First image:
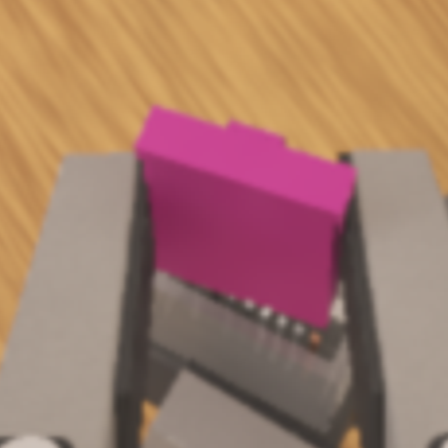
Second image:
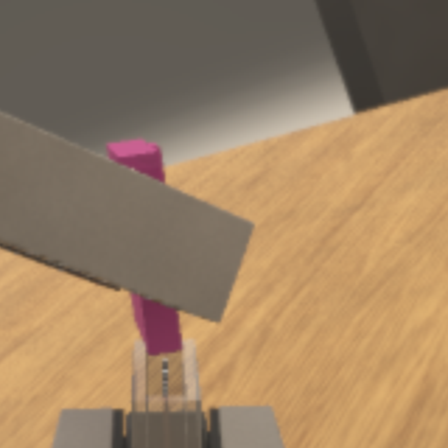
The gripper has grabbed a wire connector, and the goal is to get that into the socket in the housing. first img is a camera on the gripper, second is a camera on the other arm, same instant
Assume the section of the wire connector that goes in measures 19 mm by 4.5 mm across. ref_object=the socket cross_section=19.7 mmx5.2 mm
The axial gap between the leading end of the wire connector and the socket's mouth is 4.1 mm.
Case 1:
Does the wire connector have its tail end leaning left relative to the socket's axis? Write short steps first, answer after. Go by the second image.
Leading end at (157, 335)
20 mm back along its center line: (136, 191)
If it were straight, that would be at (153, 191)
The difference has a component of 17.1 px left
At about 7.53 px/mm, that's 17.1 / 7.53 = 2.3 mm
Its tail end leans asin(2.3 / 20) = 7° that way, so its leading end points right
So: Yes

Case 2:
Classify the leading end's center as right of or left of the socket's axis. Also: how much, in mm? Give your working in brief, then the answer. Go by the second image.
Leading end at (157, 335), socket at (165, 368)
Gap along the axis ≈ 4.1 mm
Pushed straight in, it lands at (158, 364)
Its miss has a component of 6.5 px left
Scale that way ≈ 7.36 px/mm
Offset = 6.5 / 7.36 = 0.9 mm
So: Left, 0.9 mm

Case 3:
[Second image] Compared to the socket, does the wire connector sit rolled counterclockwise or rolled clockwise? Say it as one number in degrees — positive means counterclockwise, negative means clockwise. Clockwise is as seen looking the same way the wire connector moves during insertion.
7

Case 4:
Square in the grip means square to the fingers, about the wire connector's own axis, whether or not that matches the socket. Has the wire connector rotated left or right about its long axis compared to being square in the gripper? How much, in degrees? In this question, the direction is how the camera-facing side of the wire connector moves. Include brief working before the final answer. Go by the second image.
Across its leading end, its midline runs from (141, 338) to (173, 333)
Square in the fingers, that would run from (143, 339) to (172, 332)
So it's rolled about 21° left
So: Left, 21 degrees

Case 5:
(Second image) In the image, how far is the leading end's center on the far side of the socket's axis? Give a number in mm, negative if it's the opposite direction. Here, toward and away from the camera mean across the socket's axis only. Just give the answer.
1.5

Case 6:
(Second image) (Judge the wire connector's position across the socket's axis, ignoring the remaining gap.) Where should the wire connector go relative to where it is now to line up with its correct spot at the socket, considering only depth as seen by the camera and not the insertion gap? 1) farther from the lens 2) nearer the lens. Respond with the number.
2

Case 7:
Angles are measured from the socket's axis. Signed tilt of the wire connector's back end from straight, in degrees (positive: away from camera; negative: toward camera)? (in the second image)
+4°

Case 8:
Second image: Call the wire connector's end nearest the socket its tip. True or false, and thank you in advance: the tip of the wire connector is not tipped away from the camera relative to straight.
True
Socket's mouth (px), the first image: (259, 300)
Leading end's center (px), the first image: (246, 281)
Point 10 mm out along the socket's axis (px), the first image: (269, 252)
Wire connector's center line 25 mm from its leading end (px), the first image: (244, 163)
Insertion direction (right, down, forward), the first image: [-0.07, 0.70, 0.71]
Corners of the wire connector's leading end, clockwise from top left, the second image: (134, 322), (165, 317), (183, 351), (149, 357)
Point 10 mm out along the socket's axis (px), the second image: (163, 297)
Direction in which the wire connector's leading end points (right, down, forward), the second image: [0.14, 0.98, 0.13]
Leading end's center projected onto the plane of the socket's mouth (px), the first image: (243, 300)
